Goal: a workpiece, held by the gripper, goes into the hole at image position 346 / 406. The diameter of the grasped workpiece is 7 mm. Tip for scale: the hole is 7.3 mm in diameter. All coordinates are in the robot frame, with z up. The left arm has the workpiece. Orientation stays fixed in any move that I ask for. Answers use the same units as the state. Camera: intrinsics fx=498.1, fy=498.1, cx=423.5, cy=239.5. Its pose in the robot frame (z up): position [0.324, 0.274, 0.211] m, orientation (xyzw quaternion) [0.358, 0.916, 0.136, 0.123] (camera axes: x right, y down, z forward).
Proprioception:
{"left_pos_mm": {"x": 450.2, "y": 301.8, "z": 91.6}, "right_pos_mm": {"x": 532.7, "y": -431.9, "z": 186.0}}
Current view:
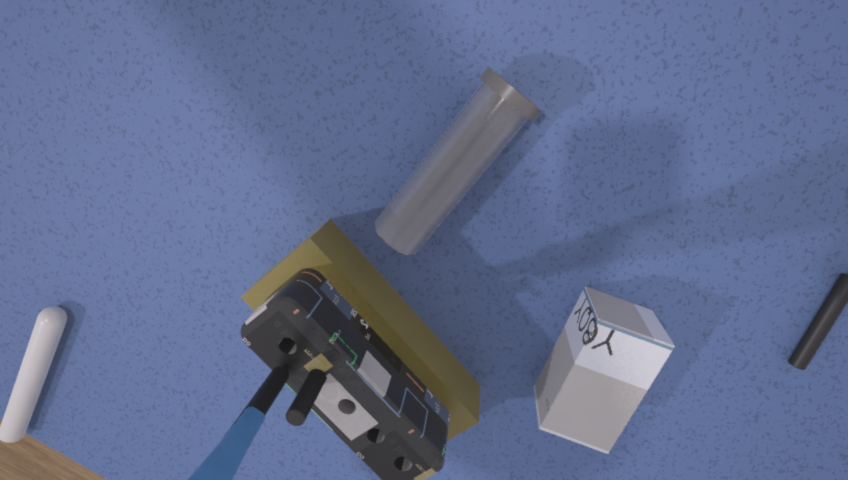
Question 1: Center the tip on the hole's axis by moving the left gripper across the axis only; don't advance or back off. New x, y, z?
{"x": 443.0, "y": 329.4, "z": 91.6}
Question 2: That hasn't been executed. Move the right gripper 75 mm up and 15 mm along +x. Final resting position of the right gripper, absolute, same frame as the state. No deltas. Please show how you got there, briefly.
Now at {"x": 532.7, "y": -431.9, "z": 186.0}
Move by {"x": 15.0, "y": 0.0, "z": 75.0}
x: 532.7 + 15.0 = 547.7
y: -431.9 + 0.0 = -431.9
z: 186.0 + 75.0 = 261.0
Final answer: {"x": 547.7, "y": -431.9, "z": 261.0}
